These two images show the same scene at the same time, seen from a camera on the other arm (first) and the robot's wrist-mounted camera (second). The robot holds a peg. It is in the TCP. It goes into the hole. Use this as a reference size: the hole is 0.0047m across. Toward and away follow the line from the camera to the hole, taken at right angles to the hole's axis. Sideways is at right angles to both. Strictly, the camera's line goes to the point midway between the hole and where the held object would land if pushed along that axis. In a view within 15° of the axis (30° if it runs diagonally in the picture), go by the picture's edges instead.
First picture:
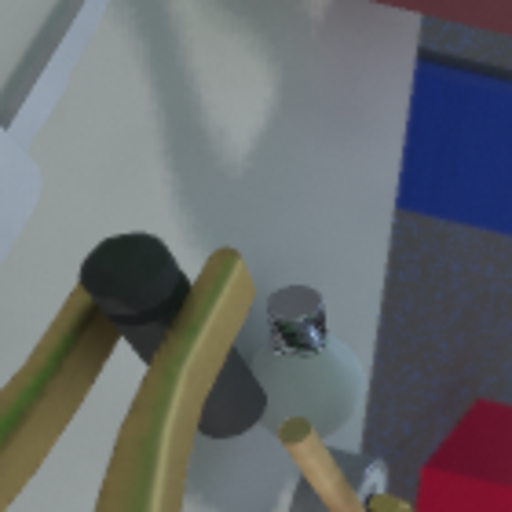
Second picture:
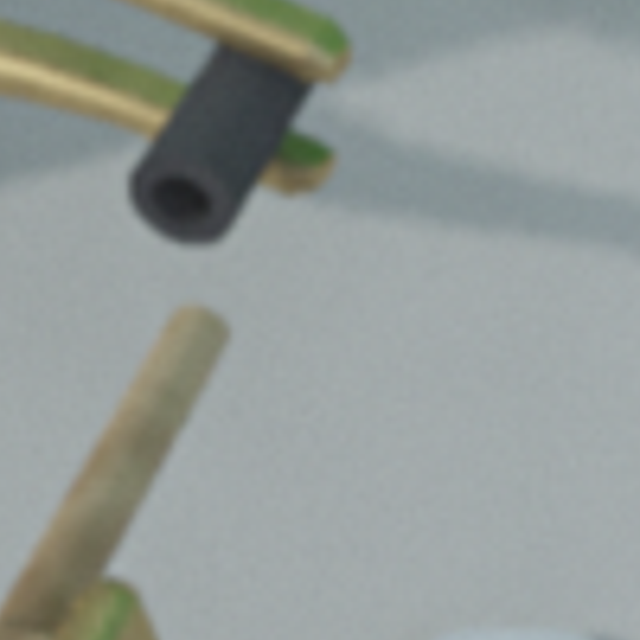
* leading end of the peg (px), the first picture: (292, 428)
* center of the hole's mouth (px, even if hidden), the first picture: (230, 408)
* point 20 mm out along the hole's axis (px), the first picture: (288, 486)
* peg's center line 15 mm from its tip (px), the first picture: (328, 480)
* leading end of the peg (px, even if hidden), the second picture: (202, 324)
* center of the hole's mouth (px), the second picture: (181, 201)
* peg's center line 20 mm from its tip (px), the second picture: (110, 488)
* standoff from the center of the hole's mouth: 15.1 mm
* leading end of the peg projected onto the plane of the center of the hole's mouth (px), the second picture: (261, 219)
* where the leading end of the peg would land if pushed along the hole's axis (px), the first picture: (250, 365)
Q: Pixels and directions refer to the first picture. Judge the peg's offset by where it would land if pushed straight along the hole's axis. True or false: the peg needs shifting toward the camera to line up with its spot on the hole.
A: True
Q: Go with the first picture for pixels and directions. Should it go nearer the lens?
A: Yes
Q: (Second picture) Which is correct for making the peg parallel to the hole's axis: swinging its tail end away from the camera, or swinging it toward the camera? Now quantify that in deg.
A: 0°
